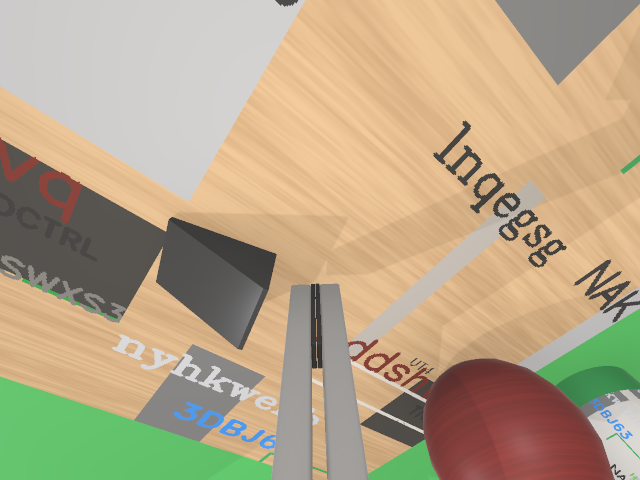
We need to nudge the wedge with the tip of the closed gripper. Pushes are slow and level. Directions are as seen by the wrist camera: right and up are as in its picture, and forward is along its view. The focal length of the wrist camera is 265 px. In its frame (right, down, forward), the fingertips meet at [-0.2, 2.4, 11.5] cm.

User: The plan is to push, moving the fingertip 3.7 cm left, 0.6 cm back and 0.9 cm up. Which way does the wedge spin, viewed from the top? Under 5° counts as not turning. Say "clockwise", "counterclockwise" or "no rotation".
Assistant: counterclockwise

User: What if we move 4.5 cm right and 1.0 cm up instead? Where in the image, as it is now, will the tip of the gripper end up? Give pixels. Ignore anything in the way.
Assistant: [418, 273]

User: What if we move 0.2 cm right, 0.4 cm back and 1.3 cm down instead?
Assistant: [319, 328]
